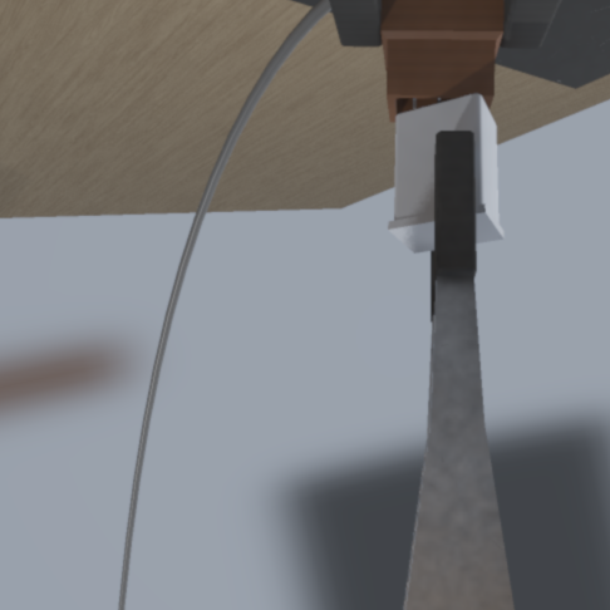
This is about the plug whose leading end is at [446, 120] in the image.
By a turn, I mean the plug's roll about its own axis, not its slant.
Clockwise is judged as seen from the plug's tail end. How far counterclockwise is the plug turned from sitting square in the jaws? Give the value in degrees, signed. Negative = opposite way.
23
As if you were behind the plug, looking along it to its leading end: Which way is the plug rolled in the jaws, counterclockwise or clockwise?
Counterclockwise
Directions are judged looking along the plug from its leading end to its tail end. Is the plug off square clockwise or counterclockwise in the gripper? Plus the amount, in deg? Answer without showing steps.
Clockwise, 23°
